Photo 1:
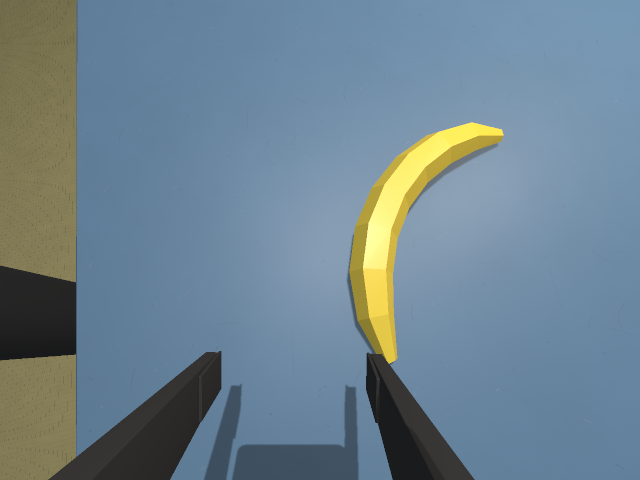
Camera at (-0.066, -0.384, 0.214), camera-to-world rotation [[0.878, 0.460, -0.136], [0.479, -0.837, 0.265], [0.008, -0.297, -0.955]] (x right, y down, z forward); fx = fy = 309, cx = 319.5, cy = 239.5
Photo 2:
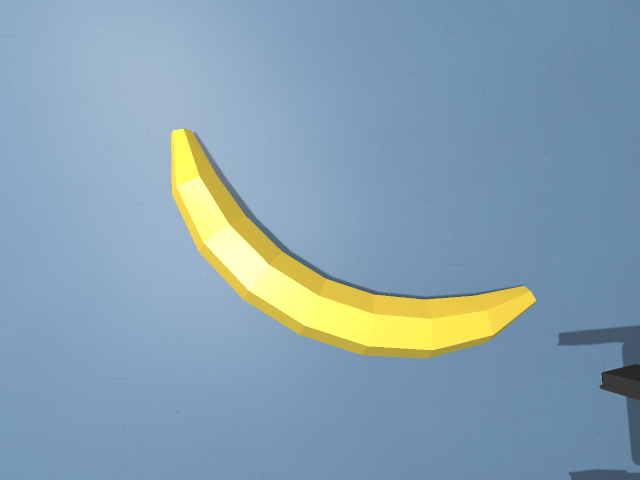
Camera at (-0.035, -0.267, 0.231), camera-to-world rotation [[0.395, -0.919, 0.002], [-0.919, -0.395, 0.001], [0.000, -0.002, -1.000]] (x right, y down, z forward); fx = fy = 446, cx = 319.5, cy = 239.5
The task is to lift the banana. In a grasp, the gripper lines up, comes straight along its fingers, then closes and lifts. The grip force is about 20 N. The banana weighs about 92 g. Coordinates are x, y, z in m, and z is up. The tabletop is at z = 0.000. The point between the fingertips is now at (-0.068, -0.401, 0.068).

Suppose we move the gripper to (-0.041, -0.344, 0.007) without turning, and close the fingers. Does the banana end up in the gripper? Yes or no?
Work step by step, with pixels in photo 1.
Open fingertips: (332, 298) and (427, 299)
Their height above the table: 0.007 m
Way in: clear.
The fingers overlap it by 0.017 m from their tips.
Width at the pads: 0.027 m
Once gripped, the pads press on it about 5° from head-on.
Weight: about 92 g
Center of mass: (405, 206)
The pads can hold that.
Answer: Yes

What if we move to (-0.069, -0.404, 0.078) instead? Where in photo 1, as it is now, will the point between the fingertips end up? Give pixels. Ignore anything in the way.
(285, 377)

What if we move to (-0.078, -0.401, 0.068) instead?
(274, 358)

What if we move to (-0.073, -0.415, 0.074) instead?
(265, 396)

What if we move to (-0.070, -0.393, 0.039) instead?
(302, 347)
